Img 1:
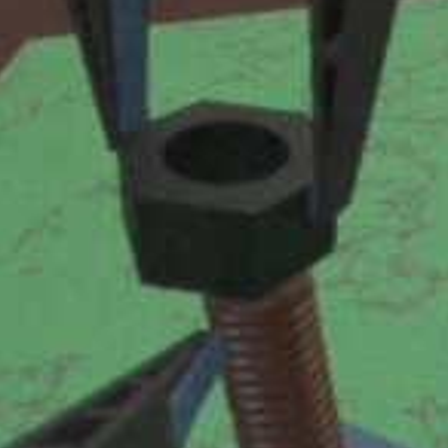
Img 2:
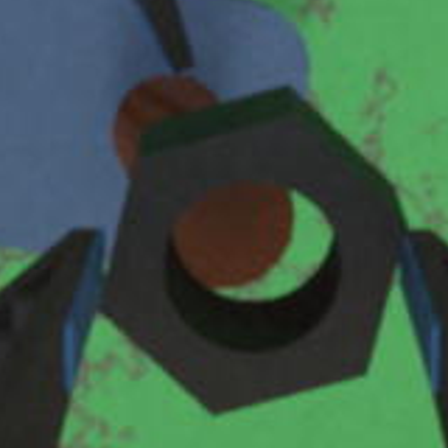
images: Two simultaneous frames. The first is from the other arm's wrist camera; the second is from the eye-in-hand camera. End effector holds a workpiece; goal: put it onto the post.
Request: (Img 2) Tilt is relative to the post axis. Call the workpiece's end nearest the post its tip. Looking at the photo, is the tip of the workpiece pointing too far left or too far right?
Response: It's pointing too far right.
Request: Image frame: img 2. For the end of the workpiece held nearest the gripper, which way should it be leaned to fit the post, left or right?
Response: right
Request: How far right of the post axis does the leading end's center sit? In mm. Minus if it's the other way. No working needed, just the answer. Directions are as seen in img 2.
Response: +1.8
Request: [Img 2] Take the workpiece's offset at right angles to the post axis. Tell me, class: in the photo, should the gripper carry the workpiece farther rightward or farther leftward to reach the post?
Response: It should carry it farther leftward.
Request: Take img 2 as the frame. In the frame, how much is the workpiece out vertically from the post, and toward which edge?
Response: 2.5 mm, toward the top edge
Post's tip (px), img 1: (255, 277)
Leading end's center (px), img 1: (228, 237)
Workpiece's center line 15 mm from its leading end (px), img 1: (226, 162)
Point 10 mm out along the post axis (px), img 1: (244, 228)
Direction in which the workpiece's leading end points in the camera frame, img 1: [-0.08, 0.85, 0.51]
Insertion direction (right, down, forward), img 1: [0.10, 0.88, 0.45]
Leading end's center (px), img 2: (252, 222)
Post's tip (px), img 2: (225, 221)
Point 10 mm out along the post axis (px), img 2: (239, 244)
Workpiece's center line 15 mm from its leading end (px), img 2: (252, 262)
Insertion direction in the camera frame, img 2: [-0.19, -0.13, 0.97]
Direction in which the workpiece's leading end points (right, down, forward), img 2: [0.00, -0.15, 0.99]
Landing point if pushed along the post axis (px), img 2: (238, 202)
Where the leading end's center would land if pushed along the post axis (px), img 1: (238, 283)
